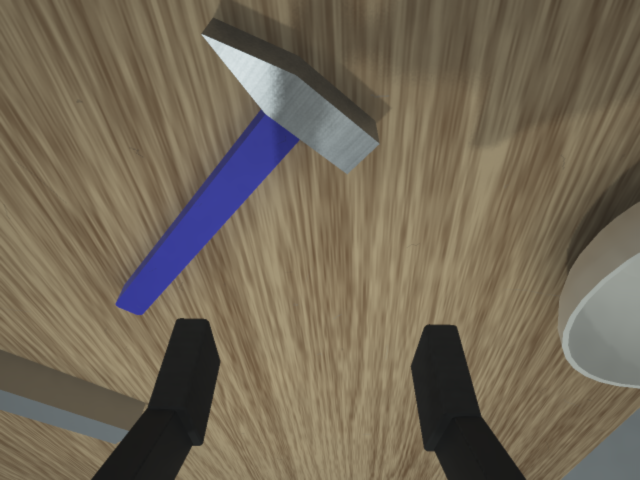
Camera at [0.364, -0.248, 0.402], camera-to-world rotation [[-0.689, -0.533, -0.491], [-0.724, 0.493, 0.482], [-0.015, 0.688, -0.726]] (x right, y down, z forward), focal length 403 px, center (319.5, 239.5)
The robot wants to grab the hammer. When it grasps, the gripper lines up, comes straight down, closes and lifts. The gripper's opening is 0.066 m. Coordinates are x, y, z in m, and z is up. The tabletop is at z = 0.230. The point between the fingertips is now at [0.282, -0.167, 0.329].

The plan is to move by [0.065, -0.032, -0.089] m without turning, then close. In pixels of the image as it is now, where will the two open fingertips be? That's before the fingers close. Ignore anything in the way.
[173, 29] and [351, 33]

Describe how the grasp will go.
It's held firmly, and lifts cleanly.
